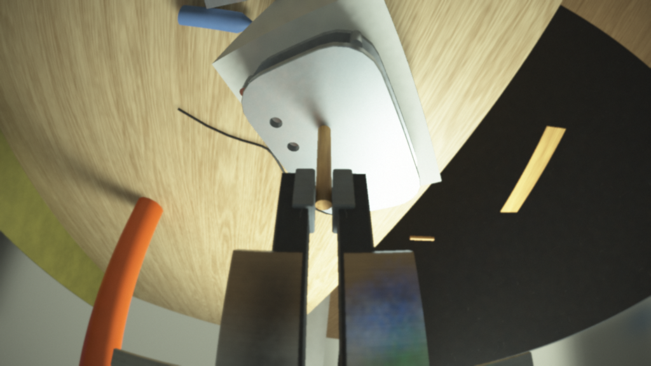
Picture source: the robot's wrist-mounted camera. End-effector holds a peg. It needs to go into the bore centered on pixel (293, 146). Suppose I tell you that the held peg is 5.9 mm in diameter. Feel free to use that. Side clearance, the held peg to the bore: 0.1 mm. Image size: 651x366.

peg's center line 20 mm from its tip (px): (324,161)
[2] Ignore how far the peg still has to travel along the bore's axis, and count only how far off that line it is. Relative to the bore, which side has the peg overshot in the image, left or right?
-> Right
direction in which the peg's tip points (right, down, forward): [0.00, -0.75, 0.66]
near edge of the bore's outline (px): (294,142)
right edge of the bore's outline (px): (299,148)
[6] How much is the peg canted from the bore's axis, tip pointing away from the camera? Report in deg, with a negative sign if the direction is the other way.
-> 1
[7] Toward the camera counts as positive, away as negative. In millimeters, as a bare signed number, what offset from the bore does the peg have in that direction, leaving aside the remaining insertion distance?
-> 14.1
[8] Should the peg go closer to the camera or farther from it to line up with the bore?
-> Farther
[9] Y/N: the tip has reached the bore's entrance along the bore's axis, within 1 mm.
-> yes
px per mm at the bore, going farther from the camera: 1.5
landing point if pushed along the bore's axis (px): (324,130)
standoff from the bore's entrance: 0.4 mm
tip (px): (324,130)
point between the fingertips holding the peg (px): (323,184)
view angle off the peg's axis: 38°
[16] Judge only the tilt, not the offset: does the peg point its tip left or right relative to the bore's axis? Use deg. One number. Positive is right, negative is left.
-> -5
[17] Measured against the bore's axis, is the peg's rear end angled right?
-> yes
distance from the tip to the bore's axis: 18.9 mm
